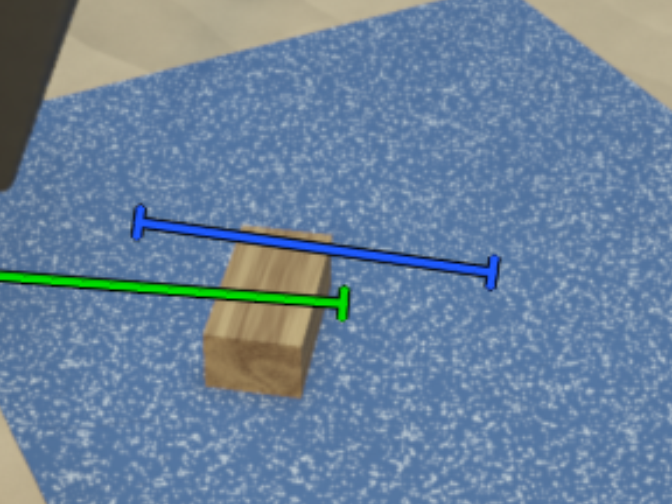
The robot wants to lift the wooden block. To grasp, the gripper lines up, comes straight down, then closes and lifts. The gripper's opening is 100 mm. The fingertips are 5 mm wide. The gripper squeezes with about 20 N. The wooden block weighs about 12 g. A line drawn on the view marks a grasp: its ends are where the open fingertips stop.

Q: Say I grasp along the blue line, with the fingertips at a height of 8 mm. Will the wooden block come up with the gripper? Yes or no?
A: No
